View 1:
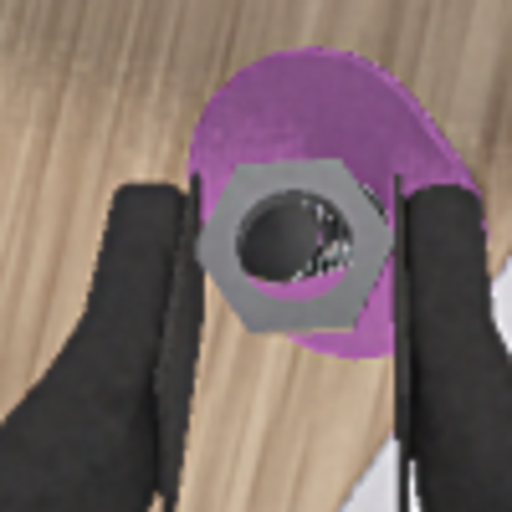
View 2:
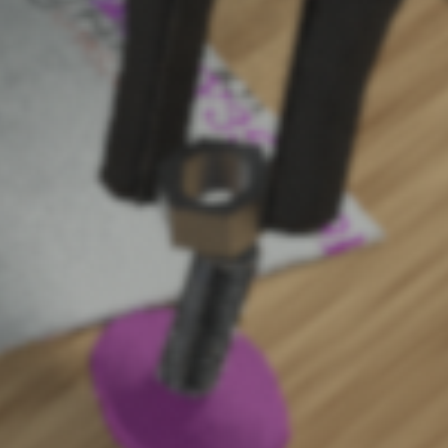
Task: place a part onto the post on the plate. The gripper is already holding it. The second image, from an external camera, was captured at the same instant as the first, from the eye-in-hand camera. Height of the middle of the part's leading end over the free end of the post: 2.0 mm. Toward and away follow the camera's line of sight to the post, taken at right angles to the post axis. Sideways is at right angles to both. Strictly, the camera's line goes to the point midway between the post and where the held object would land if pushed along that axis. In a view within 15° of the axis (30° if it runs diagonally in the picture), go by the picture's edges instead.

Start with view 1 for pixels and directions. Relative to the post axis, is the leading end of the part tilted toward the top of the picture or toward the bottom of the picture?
Down

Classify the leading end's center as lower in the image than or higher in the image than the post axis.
Lower

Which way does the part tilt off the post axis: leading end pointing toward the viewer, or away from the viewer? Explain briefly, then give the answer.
Leading end at [297, 254]
10 mm back along its center line: [292, 240]
If it were straight, that would be at [257, 263]
The difference has a component of 37.9 px toward the viewer
At about 13.54 px/mm, that's 37.9 / 13.54 = 2.8 mm
Its back end leans asin(2.8 / 10) = 16° that way, so its leading end points away from the viewer
Answer: Away

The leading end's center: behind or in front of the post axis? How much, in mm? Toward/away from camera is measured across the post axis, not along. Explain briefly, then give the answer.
View 1: leading end at [297, 254], post at [272, 236]
View 2: leading end at [218, 217], post at [230, 244]
Let g be the gap along the axis, d the offset away from view 1's camera, and s the offset downward in view 1
s ≈ 1.8 mm
In view 1 it looks -1.6 mm out along the axis: 0.3 g + 0.95 d - 0.02 s = -1.6
In view 2 it looks 2.6 mm out along the axis: 0.78 g + 0.02 d + 0.63 s = 2.6
Solving: g = 1.9 mm, d = -2.3 mm
Answer: In front, 2.3 mm
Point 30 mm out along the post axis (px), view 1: [128, 260]
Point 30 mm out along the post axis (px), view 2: [296, 46]
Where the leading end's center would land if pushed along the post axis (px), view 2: [214, 230]
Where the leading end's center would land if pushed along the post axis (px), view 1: [305, 252]

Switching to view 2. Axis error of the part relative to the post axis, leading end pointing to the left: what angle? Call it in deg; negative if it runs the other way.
-16

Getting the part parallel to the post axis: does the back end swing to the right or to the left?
Right
